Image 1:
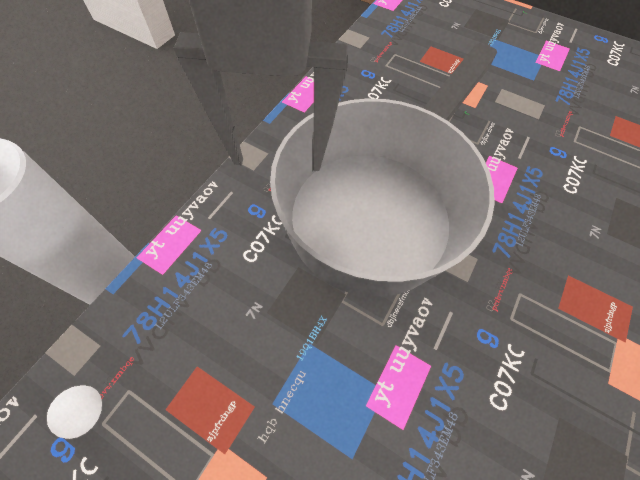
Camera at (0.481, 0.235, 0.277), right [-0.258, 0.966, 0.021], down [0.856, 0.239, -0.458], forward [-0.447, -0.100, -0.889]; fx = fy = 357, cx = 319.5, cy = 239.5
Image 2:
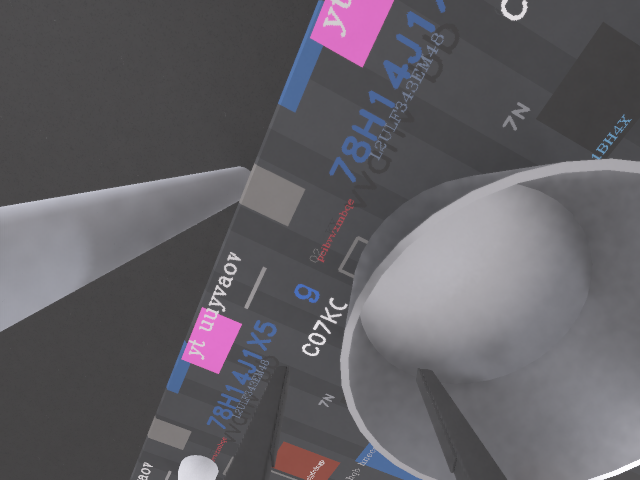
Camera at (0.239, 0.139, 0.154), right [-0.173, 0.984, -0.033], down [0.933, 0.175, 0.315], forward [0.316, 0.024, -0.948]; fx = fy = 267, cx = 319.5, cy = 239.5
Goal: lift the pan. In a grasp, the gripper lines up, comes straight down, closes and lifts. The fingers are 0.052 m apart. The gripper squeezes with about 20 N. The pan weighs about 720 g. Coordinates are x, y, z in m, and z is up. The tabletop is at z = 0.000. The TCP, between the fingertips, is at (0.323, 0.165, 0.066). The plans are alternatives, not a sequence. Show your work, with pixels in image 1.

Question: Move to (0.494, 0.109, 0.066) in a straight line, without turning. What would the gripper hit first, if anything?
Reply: Path of the gripper's tip: (277, 165) to (80, 383)
Height above the table: 0.066 m to 0.066 m
Nothing is in the way.
Answer: Nothing

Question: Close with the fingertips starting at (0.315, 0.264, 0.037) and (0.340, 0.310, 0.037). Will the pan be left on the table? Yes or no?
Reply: Open fingertips: (402, 208) and (456, 249)
Their height above the table: 0.037 m
Way in: a finger hits the pan at (476, 236).
Answer: Yes
